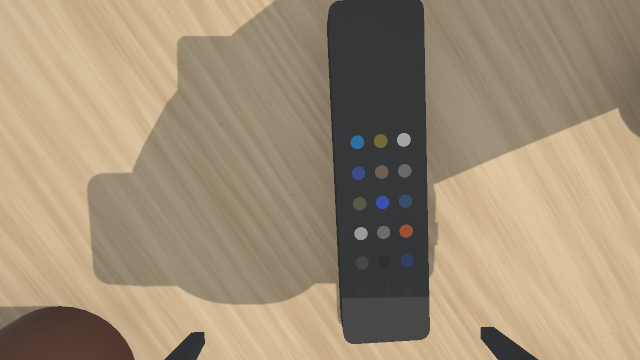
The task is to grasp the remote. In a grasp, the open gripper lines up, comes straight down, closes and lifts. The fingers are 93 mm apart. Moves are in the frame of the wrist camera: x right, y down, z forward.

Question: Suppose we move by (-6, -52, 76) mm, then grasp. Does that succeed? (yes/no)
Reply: no

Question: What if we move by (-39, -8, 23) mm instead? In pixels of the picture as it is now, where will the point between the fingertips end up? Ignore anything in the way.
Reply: (242, 289)

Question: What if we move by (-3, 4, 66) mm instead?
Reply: (330, 287)

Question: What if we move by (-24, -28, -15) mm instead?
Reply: (265, 263)

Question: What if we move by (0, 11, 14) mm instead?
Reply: (341, 346)

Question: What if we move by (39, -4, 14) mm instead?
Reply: (446, 308)

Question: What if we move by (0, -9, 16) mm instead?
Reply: (340, 293)

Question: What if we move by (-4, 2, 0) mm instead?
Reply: (331, 339)

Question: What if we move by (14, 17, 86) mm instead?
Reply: (358, 298)
